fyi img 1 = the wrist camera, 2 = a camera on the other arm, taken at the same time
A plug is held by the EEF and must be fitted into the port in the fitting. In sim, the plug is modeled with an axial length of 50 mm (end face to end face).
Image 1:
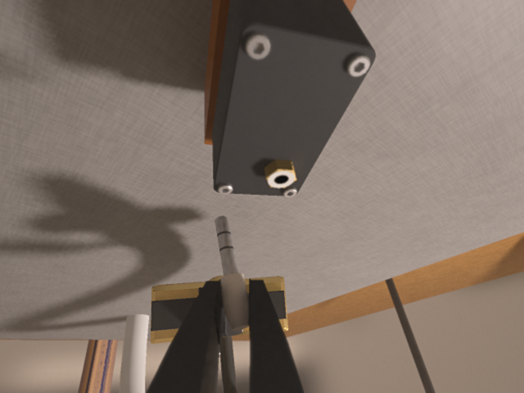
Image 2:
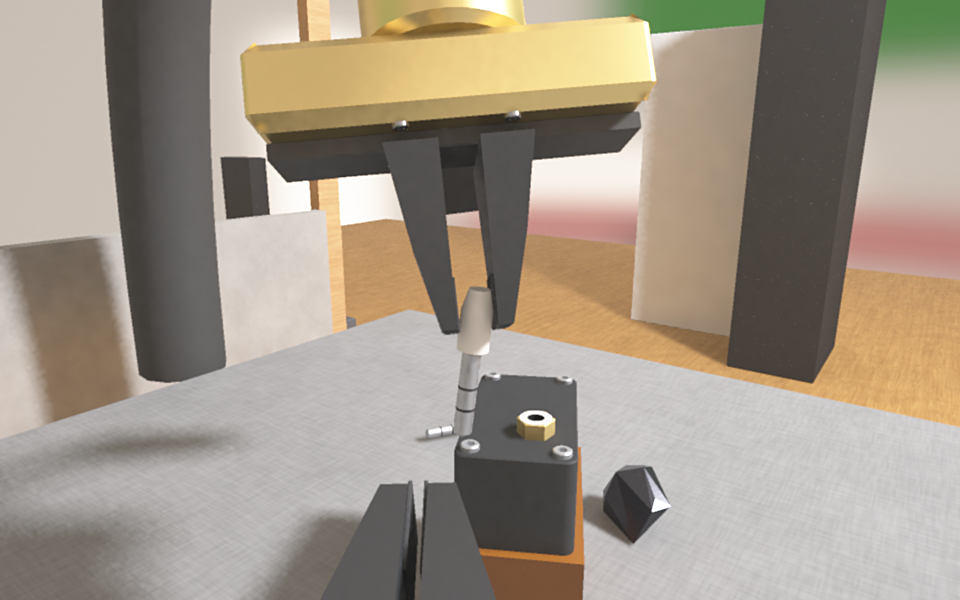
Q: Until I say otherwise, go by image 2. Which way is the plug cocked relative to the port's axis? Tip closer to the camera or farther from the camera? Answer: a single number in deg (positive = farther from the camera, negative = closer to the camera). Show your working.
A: If it were straight, the plug would be seen about 63° from end-on
It's seen about 64° from end-on
Its tail end leans 64 - 63 = 1° farther from the camera, so its tip points closer to the camera
Final answer: -1

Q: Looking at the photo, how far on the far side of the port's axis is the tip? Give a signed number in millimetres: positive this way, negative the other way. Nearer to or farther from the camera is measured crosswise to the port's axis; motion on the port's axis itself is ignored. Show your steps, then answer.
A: Image 2: tip at (461, 433), port at (536, 417)
Image 1: tip at (221, 218), port at (281, 179)
Let g be the gap along the axis, d the offset away from image 2's camera, and s the offset to the right in image 2
s ≈ -26.0 mm
In image 2 it looks -6.3 mm out along the axis: 0.91 g + 0.42 d + 0.03 s = -6.3
In image 1 it looks 12.6 mm out along the axis: 0.8 g - 0.57 d + 0.18 s = 12.6
Solving: g = 4.8 mm, d = -23.6 mm
Final answer: -23.6

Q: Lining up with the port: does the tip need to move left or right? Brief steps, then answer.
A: Tip at (461, 433), port at (536, 417)
Gap along the axis ≈ 4.9 mm
Pushed straight in, it lands at (462, 446)
Its miss has a component of 73.5 px left
Scale that way ≈ 2.82 px/mm
Offset = 73.5 / 2.82 = 26.1 mm
Final answer: Right

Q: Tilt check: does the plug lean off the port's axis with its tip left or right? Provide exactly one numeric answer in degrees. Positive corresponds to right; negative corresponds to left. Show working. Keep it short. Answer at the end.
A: Tip at (461, 433)
50 mm back along its center line: (479, 289)
If it were straight, that would be at (461, 288)
The difference has a component of 18.5 px right
At about 3.16 px/mm, that's 18.5 / 3.16 = 5.9 mm
Its tail end leans asin(5.9 / 50) = 7° that way, so its tip points left
Final answer: -7

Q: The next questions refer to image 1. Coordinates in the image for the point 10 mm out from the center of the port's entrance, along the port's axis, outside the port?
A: (285, 198)

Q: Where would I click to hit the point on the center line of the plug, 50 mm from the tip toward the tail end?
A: (240, 327)

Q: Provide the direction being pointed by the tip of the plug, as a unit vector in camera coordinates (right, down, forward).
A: [-0.23, -0.81, 0.54]

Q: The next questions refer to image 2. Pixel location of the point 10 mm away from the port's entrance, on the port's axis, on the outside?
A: (536, 392)

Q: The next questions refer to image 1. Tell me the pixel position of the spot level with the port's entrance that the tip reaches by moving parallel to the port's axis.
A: (220, 209)
